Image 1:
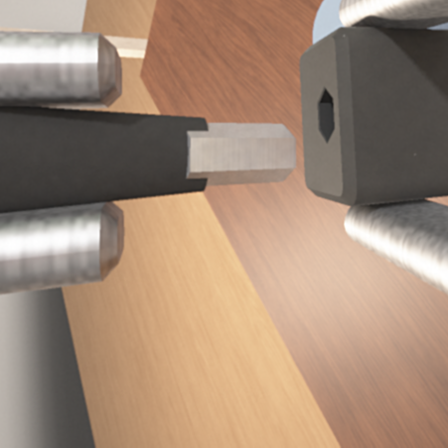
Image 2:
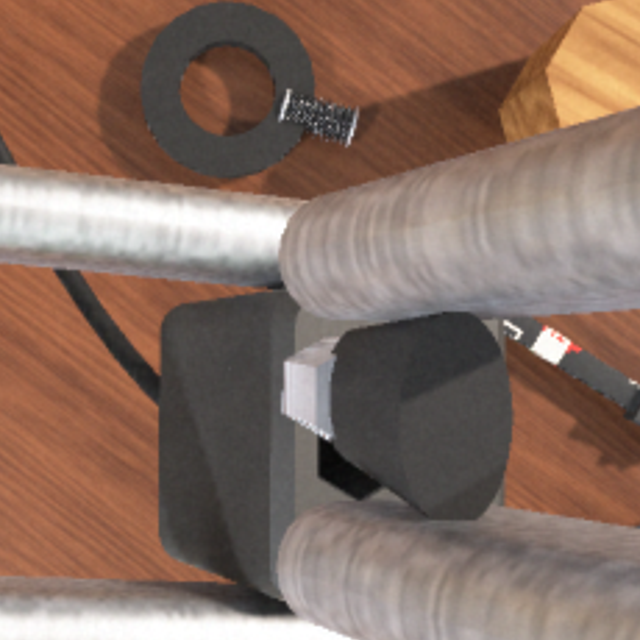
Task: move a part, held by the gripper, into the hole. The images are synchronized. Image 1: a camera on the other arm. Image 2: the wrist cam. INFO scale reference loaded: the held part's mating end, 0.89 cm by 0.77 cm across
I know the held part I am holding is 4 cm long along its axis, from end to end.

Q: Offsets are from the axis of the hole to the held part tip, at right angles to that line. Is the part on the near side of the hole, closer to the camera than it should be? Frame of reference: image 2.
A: Yes
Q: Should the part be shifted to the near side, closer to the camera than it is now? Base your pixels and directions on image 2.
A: No
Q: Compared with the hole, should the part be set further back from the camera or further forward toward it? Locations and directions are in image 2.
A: Further back
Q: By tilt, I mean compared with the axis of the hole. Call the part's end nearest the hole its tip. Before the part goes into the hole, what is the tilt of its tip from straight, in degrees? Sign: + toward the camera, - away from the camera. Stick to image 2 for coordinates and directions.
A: -14°
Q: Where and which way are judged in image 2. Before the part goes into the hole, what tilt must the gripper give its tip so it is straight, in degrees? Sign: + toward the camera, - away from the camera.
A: +14°
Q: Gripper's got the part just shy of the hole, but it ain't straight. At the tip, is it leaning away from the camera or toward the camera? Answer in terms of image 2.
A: Away
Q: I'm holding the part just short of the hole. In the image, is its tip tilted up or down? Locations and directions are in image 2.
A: Up
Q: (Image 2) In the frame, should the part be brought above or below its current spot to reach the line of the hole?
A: Below
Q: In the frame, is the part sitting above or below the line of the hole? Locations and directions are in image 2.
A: Above
